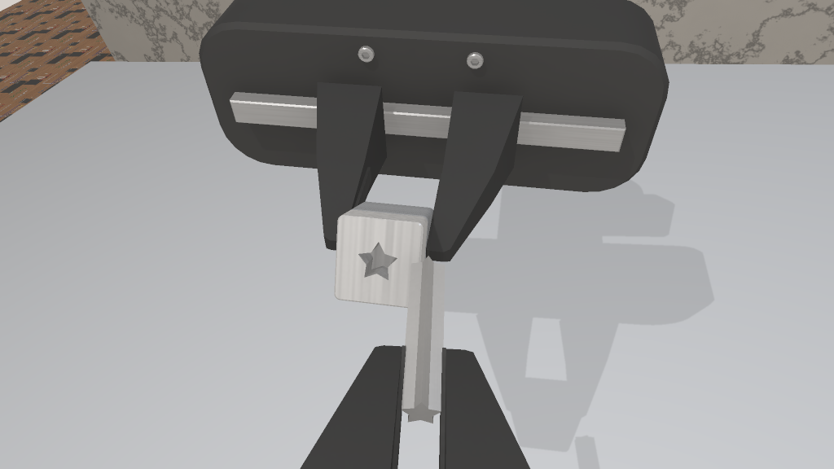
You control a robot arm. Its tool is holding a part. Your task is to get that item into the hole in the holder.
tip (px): [427, 267]
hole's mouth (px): [377, 262]
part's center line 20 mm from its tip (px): [424, 336]
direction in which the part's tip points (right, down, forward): [0.05, -0.68, 0.74]
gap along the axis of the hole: 3.2 mm
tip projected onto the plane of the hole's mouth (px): [429, 264]
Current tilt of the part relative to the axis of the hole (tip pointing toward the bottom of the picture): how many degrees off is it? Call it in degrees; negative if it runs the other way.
-32
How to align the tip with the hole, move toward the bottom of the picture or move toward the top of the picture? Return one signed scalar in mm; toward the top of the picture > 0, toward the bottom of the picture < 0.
0.1
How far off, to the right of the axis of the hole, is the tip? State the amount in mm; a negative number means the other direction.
12.9
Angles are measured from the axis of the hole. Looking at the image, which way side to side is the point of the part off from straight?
Left
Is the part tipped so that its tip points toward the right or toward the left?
Its tip points toward the left.
